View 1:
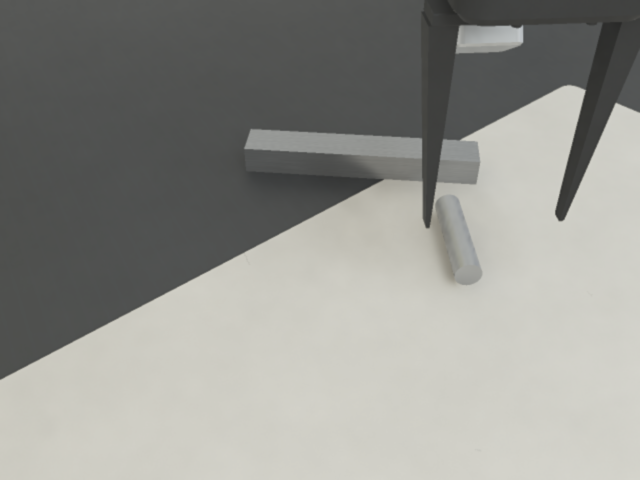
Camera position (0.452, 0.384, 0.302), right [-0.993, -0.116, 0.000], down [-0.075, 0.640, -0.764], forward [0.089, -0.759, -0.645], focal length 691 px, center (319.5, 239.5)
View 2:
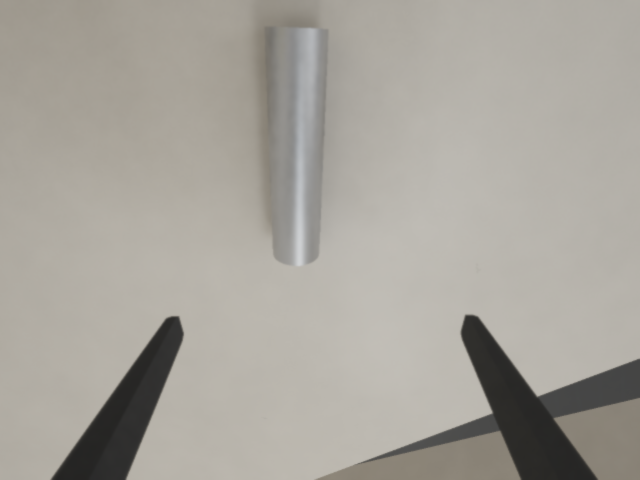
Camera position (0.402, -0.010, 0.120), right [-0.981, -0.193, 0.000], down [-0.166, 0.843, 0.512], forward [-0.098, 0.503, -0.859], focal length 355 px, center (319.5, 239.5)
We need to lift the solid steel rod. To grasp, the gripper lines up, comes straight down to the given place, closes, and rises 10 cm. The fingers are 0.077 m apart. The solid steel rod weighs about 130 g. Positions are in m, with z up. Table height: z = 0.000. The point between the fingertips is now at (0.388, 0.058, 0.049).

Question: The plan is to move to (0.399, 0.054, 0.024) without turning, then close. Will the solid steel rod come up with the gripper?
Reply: No

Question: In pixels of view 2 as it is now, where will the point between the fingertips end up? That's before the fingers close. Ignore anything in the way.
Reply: (293, 256)

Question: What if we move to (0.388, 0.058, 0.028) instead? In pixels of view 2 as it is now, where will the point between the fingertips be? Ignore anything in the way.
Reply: (321, 278)

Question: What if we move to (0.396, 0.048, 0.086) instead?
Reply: (292, 438)
